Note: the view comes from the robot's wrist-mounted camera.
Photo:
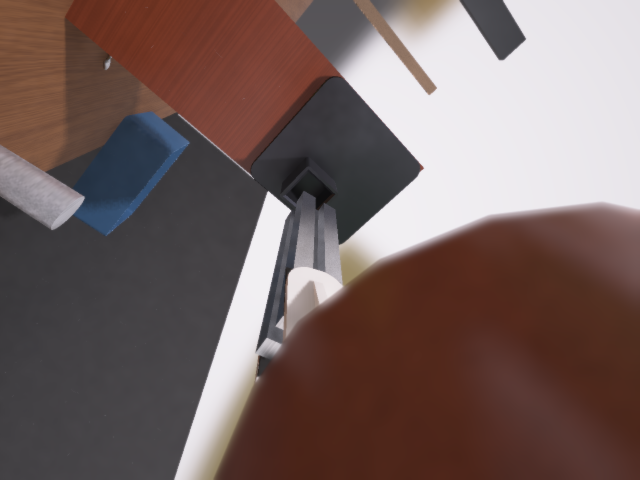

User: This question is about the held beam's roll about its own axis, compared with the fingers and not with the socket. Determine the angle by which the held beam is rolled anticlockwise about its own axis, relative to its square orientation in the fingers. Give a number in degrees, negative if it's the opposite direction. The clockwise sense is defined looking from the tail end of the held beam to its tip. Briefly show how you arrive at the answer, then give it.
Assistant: Across its tip, its midline runs from (294, 205) to (325, 223)
Square in the fingers, that would run from (292, 208) to (327, 220)
So it's rolled about 11° clockwise
Answer: -11

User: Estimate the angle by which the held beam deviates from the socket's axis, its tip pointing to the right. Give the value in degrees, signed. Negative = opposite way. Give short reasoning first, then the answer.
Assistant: Tip at (310, 214)
50 mm back along its center line: (306, 263)
If it were straight, that would be at (312, 262)
The difference has a component of 5.8 px to the left
At about 2.4 px/mm, that's 5.8 / 2.4 = 2.4 mm
Its tail end leans asin(2.4 / 50) = 3° that way, so its tip points to the right
Answer: 3

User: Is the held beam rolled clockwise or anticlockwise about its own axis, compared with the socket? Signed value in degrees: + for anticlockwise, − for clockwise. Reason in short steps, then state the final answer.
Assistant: Across its tip, its midline runs from (294, 205) to (325, 223)
Matched to the socket, that would run from (296, 202) to (323, 226)
So it's rolled about 12° anticlockwise
Answer: 12

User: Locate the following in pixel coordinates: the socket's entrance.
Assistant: (309, 195)

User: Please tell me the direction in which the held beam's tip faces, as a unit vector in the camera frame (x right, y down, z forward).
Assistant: [-0.01, -0.46, 0.89]

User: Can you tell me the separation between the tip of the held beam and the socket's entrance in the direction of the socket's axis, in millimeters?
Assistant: 30.5 mm

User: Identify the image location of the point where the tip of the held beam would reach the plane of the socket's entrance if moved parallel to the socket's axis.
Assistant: (309, 195)

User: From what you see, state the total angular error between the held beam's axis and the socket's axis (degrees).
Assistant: 3°
